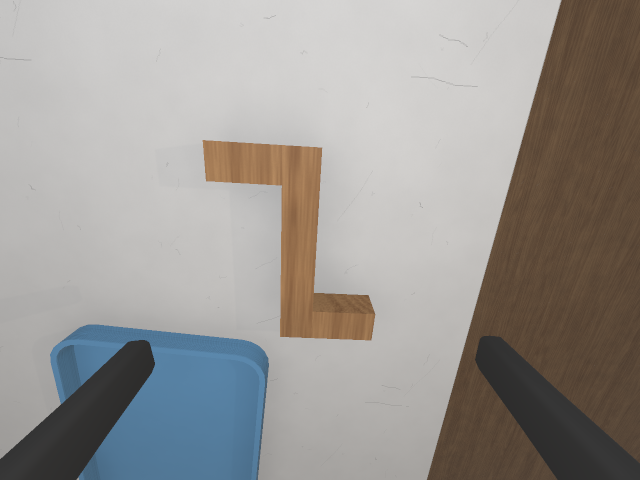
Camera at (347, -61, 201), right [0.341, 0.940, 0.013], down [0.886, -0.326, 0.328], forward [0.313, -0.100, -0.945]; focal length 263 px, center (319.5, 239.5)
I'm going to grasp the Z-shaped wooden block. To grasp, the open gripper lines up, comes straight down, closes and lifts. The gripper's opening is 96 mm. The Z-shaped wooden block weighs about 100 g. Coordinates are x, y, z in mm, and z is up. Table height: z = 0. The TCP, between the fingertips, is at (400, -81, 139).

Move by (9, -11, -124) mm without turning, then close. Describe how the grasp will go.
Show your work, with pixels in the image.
Open fingertips: (243, 245) and (370, 244)
Their height above the table: 14 mm
Way in: clear.
The fingers overlap it by 14 mm from their tips.
Width at the pads: 24 mm
Once gripped, the pads press on it head-on.
Weight: about 100 g
Center of mass: (299, 246), 1 mm horizontally from the middle of where it's gripped
The pads can hold that.
Answer: It's held firmly, and lifts cleanly.

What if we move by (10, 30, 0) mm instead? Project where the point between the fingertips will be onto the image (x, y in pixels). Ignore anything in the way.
(422, 348)

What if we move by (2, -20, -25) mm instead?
(270, 323)
